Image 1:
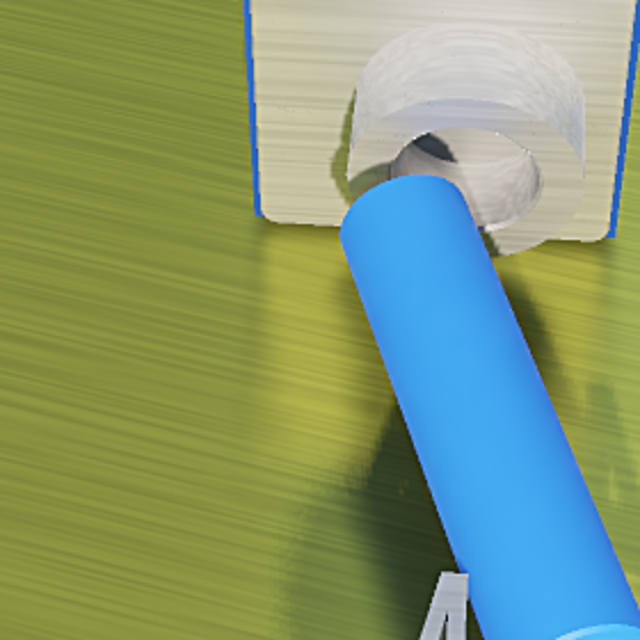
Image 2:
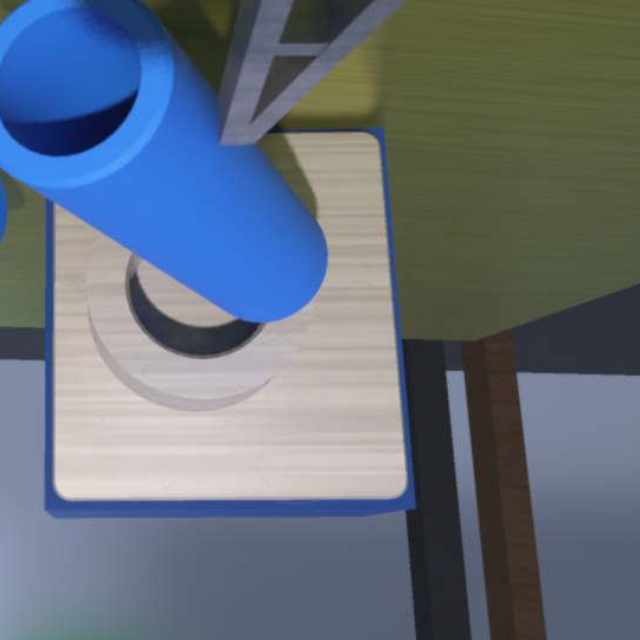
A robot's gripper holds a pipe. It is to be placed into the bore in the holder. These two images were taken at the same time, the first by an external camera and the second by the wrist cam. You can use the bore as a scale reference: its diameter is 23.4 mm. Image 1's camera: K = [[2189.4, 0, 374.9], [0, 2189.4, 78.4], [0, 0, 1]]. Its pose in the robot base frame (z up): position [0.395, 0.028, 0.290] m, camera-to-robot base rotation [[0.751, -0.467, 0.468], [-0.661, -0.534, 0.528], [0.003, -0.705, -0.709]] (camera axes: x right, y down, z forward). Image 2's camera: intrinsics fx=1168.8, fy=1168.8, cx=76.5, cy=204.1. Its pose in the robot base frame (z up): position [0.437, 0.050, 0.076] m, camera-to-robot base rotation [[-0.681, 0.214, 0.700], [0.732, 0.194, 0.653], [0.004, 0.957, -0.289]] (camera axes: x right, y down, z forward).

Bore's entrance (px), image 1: [465, 181]
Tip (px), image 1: [403, 221]
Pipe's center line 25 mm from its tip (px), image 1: [450, 341]
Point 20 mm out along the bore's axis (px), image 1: [458, 279]
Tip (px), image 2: [262, 258]
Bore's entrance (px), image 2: [200, 283]
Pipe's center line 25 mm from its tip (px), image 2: [222, 222]
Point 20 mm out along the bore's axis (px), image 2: [211, 253]
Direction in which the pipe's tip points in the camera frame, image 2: [0.36, 0.24, 0.90]
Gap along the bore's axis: 7.0 mm
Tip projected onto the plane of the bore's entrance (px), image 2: [257, 268]
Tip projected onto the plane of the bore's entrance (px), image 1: [406, 188]
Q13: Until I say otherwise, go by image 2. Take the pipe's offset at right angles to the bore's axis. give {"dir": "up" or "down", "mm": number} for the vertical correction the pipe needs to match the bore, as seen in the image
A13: {"dir": "down", "mm": 2.5}
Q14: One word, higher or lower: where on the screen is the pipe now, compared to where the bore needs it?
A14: higher
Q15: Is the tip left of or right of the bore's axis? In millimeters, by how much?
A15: 9.3 mm right
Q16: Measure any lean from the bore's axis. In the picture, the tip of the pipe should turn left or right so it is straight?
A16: left
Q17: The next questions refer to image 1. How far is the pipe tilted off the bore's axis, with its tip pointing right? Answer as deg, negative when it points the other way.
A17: -20.0
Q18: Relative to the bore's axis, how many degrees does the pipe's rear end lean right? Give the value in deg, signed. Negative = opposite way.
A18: 20.0
